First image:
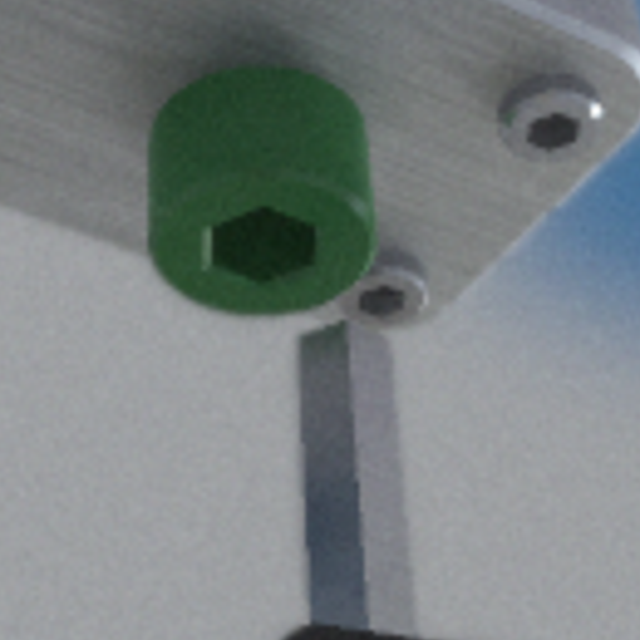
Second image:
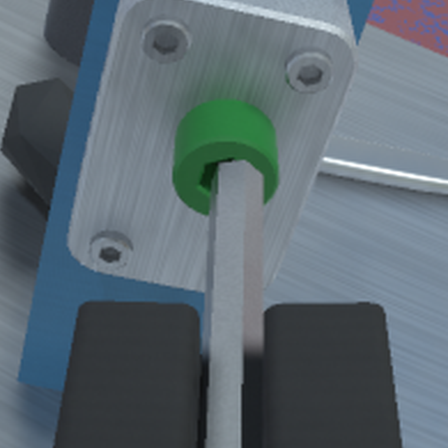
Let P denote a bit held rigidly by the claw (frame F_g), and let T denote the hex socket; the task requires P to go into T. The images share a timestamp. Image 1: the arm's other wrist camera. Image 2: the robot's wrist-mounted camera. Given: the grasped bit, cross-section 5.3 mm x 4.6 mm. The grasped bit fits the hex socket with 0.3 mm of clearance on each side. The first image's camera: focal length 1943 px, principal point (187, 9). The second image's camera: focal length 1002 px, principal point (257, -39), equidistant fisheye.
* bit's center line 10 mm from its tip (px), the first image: (352, 523)

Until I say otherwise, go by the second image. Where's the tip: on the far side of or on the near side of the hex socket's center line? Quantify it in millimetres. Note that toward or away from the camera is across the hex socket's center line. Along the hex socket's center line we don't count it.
near side, 4 mm

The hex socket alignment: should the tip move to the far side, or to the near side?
far side

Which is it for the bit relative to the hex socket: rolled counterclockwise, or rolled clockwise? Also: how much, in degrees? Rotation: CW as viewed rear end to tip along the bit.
clockwise, 3 deg

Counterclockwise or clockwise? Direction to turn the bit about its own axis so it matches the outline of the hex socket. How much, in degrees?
counterclockwise, 3 deg
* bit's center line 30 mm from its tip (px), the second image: (231, 412)
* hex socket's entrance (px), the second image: (225, 181)
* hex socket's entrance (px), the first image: (263, 251)
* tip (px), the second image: (236, 176)
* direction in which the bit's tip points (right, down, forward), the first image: [0.01, -0.66, 0.75]
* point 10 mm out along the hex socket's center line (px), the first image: (271, 417)

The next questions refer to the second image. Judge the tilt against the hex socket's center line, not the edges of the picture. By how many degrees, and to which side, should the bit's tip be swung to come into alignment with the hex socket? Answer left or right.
2 degrees, left
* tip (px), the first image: (340, 349)
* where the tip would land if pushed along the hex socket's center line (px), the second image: (236, 150)
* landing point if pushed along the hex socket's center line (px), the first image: (334, 278)
